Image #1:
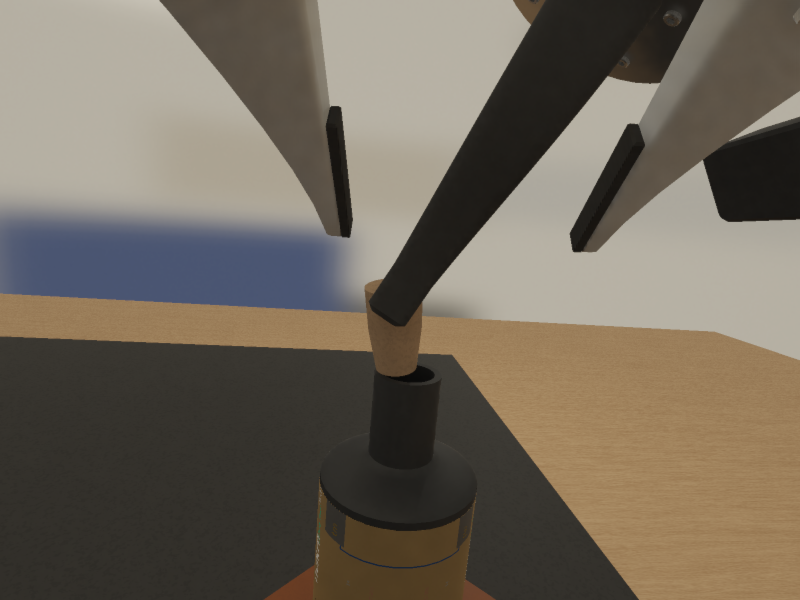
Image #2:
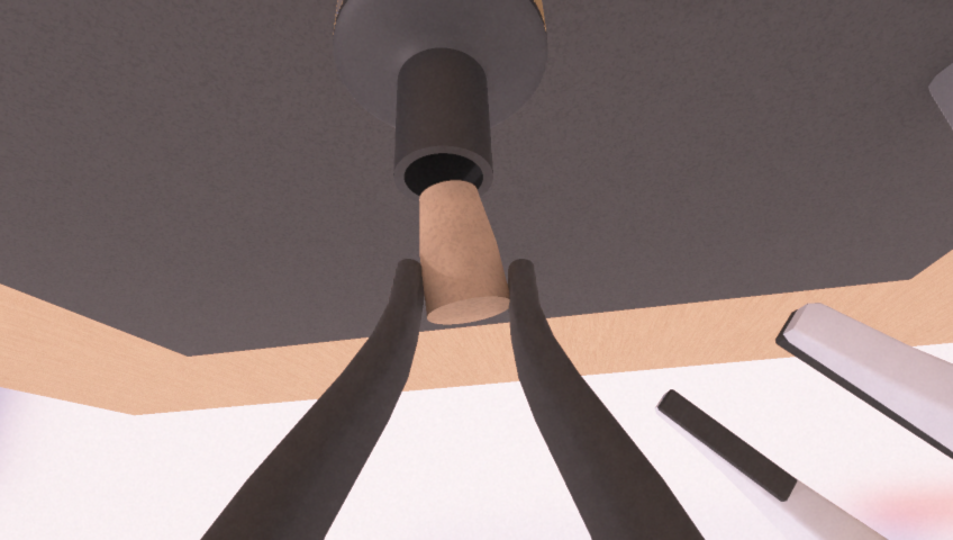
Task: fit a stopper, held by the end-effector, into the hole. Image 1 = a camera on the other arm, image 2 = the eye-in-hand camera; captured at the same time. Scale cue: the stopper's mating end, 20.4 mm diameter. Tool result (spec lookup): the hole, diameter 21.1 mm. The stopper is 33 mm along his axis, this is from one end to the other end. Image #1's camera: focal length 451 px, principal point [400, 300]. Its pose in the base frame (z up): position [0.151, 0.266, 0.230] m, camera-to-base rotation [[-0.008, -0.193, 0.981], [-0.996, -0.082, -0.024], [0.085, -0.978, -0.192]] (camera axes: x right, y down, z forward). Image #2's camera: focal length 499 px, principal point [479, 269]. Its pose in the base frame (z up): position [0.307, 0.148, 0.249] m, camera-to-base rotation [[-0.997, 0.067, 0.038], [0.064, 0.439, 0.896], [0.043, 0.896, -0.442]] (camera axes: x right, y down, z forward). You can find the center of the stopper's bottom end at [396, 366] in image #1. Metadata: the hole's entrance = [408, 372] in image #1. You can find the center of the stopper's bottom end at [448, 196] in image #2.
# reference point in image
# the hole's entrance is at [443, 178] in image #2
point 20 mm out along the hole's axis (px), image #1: [412, 323]
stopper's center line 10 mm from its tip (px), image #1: [395, 343]
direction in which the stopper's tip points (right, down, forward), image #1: [0.03, 0.95, 0.32]
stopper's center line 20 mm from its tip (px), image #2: [461, 263]
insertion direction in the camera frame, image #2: [-0.04, -0.90, 0.44]
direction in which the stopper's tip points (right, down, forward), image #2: [-0.18, -0.92, 0.34]
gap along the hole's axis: 2.3 mm
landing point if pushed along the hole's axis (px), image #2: [448, 189]
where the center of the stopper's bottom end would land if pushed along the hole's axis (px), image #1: [395, 372]
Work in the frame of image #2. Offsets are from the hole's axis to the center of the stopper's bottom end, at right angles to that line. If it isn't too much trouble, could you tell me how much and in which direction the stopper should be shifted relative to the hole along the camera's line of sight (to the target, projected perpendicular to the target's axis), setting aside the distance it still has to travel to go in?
4.8 mm toward the camera
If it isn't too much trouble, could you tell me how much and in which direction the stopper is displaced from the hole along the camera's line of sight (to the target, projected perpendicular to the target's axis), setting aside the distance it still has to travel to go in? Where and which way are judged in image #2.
4.8 mm away from the camera
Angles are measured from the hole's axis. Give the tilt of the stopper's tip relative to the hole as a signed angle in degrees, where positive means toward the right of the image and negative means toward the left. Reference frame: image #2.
-8°
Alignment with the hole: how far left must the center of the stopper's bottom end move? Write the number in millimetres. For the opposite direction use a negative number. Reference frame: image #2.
+1.2
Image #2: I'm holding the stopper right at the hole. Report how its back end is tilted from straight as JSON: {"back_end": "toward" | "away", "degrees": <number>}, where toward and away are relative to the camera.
{"back_end": "away", "degrees": 6}
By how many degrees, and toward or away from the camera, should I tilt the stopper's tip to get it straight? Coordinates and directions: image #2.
6 degrees, away from the camera.
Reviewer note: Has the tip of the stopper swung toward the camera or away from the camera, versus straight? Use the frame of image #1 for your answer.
The tip has swung 8° away from the camera.
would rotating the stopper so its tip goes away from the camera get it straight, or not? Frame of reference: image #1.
no
